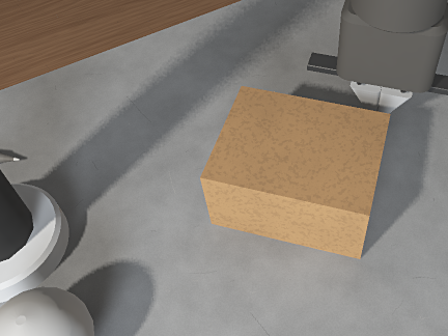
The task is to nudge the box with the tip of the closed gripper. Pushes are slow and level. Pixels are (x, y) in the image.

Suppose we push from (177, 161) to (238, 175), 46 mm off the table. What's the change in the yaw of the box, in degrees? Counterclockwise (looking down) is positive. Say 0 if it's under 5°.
8

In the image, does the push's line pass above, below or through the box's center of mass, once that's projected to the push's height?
Below it

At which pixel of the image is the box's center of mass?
(299, 170)
